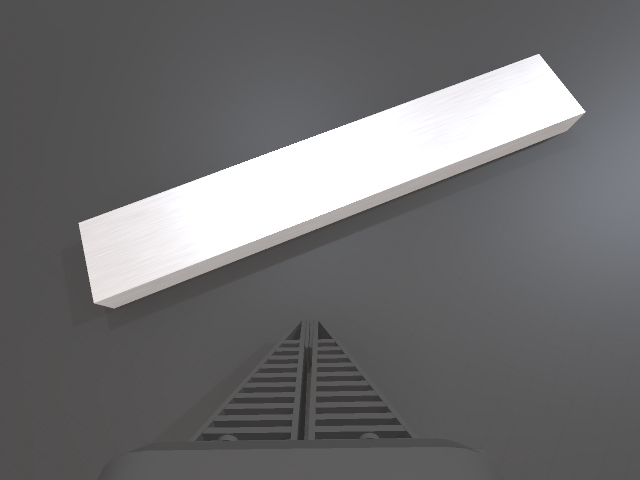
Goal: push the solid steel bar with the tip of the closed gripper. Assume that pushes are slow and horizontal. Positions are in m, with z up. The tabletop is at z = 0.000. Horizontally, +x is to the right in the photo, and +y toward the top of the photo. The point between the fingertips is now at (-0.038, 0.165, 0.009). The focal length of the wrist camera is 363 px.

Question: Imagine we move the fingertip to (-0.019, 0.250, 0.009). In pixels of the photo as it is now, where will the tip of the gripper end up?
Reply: (351, 150)

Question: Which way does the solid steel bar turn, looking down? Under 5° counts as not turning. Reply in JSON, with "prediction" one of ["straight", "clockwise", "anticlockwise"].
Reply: {"prediction": "straight"}

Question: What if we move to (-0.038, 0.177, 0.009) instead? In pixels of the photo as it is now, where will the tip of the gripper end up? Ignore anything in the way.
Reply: (311, 303)
